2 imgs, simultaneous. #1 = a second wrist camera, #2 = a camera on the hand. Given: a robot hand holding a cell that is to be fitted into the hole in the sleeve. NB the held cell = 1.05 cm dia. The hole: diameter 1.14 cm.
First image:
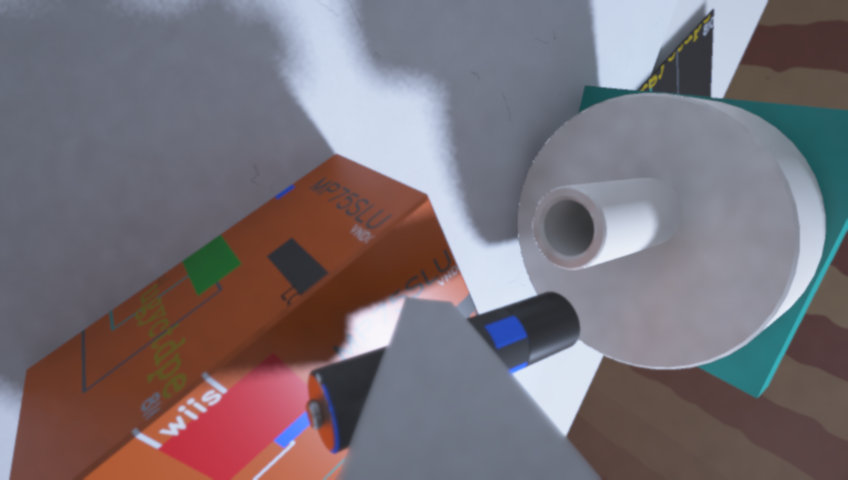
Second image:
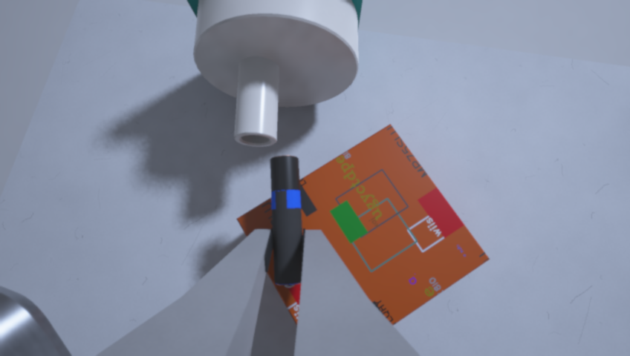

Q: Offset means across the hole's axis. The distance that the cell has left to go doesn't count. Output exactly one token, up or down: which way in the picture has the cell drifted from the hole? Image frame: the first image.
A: down
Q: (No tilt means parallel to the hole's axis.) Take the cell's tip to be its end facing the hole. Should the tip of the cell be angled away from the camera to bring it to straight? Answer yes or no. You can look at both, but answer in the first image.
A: yes
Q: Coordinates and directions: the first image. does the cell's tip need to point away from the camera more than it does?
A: yes
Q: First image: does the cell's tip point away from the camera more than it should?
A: no
